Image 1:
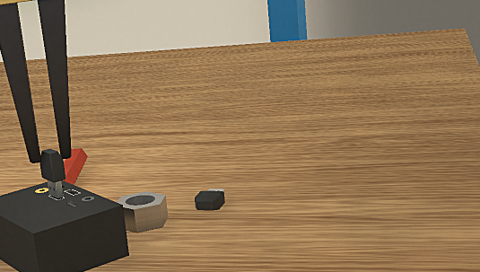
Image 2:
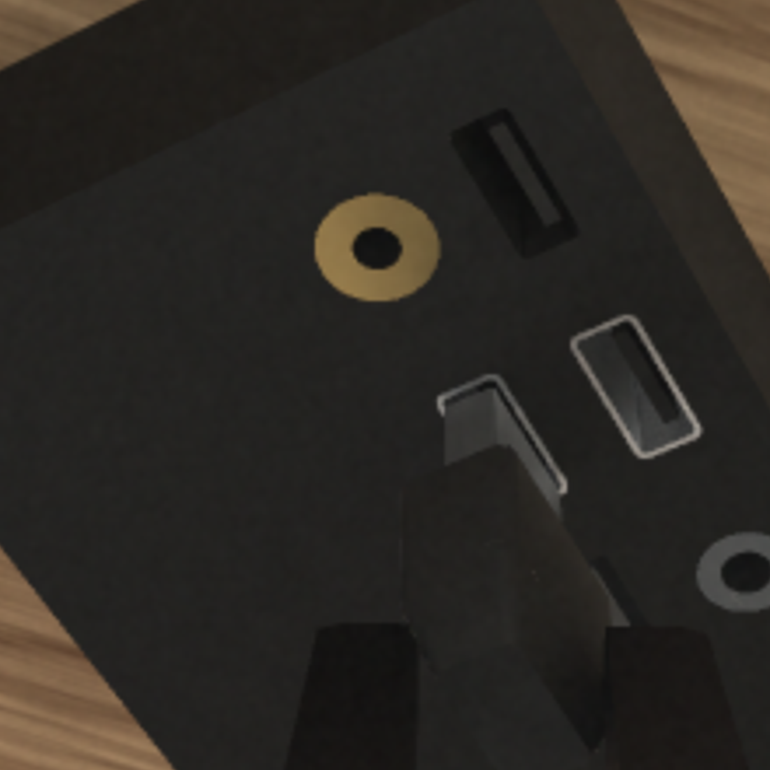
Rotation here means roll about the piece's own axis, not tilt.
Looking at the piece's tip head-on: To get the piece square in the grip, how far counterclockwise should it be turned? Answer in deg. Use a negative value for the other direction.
28
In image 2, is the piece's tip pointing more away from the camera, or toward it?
Away
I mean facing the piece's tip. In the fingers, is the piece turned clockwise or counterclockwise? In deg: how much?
Clockwise, 28 degrees
